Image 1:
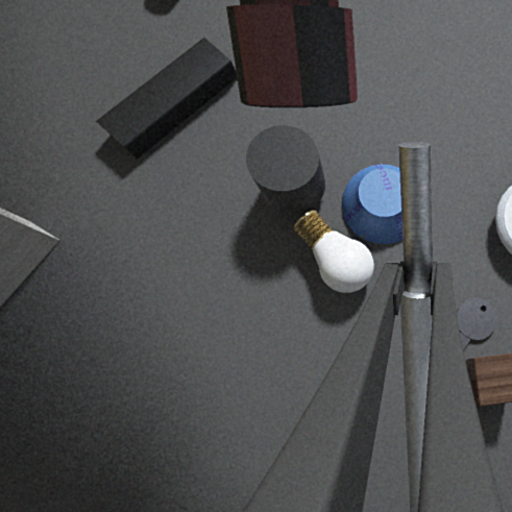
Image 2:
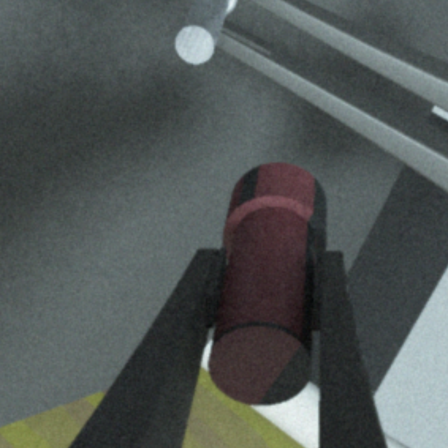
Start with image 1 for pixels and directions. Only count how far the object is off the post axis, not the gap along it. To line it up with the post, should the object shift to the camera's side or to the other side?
the other side
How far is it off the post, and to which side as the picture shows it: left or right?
20 mm to the left
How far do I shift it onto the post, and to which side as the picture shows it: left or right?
20 mm to the right
